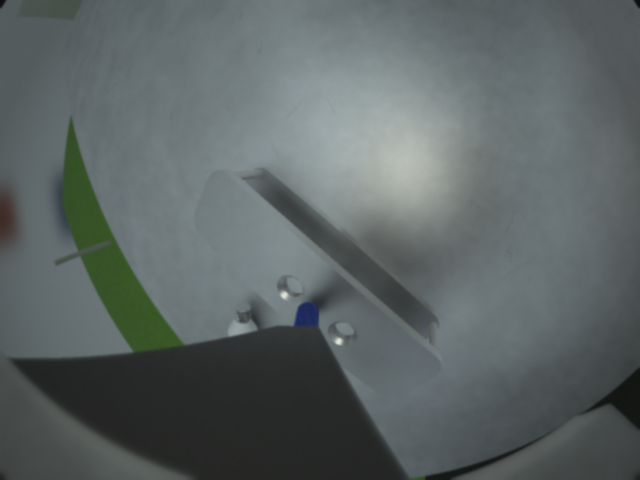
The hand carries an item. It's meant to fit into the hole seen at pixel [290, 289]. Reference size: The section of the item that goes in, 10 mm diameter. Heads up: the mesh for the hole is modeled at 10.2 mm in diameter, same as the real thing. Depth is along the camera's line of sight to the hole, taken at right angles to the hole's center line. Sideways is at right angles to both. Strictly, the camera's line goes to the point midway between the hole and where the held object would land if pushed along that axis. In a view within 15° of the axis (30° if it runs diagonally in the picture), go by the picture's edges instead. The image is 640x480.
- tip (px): (308, 311)
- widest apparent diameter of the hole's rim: 22 px
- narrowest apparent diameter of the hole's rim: 17 px
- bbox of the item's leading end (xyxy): [297, 301, 318, 320]
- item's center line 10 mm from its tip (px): (306, 322)
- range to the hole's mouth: 11.3 cm
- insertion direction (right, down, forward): [0.36, -0.28, 0.89]
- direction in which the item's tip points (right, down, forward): [0.01, -0.17, 0.99]
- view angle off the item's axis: 27 degrees
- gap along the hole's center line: 2.9 mm
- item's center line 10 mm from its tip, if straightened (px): (298, 323)
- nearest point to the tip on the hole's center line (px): (287, 292)
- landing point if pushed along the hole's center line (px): (310, 308)
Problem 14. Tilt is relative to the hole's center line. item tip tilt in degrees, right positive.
-12
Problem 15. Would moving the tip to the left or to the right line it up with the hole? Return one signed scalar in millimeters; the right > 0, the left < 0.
-12.6
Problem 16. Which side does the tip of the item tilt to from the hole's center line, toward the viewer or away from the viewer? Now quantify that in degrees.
19 degrees away
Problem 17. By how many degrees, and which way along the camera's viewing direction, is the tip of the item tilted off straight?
19° away from the camera
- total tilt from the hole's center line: 22 degrees
